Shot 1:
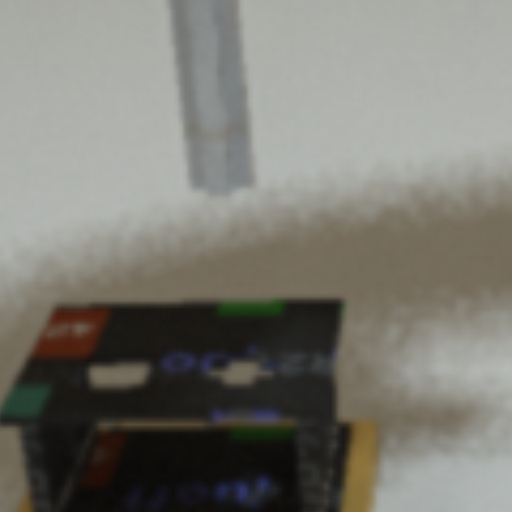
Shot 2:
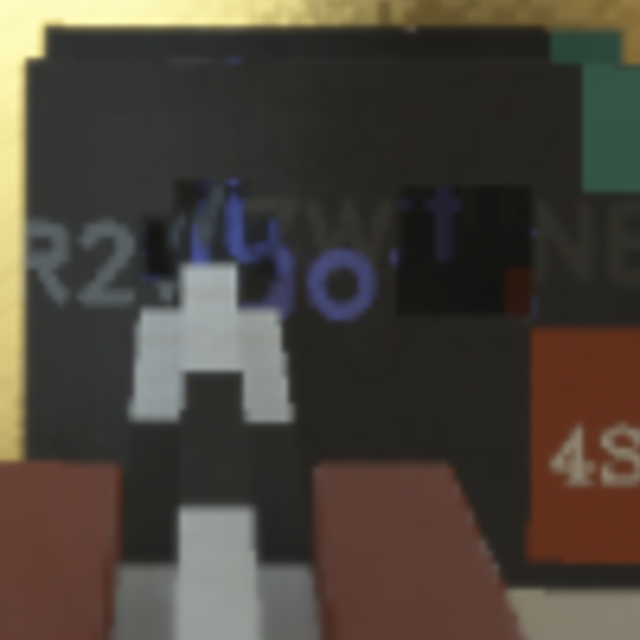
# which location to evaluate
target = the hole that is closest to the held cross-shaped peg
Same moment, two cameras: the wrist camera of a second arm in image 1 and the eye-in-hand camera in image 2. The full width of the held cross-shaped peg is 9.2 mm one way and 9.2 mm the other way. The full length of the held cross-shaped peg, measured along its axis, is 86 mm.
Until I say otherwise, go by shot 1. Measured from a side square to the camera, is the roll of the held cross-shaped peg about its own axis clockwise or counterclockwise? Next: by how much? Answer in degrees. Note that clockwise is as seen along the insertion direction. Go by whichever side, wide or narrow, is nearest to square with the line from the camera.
Can't tell exactly from this view: somewhere between 15 degrees clockwise and 17 degrees counterclockwise. I'd look again from closer, or from another side.

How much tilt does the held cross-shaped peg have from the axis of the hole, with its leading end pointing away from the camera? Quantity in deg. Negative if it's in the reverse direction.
0

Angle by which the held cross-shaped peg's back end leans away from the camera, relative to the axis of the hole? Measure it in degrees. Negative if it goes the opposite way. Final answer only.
0
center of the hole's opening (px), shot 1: (240, 367)
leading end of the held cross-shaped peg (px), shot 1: (223, 185)
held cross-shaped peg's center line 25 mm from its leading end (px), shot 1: (205, 17)
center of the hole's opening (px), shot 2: (210, 252)
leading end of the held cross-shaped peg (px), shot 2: (208, 334)
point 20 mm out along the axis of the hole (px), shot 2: (209, 305)
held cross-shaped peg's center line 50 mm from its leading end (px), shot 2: (213, 540)
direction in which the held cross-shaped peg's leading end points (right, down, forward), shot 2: [-0.01, -0.09, 1.00]
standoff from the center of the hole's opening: 30 mm
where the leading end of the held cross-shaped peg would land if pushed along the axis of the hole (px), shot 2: (210, 252)
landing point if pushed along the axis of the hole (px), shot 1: (240, 367)

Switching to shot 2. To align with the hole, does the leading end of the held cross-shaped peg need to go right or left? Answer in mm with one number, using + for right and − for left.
0

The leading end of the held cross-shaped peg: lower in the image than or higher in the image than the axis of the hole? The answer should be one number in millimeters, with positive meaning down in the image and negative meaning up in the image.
0
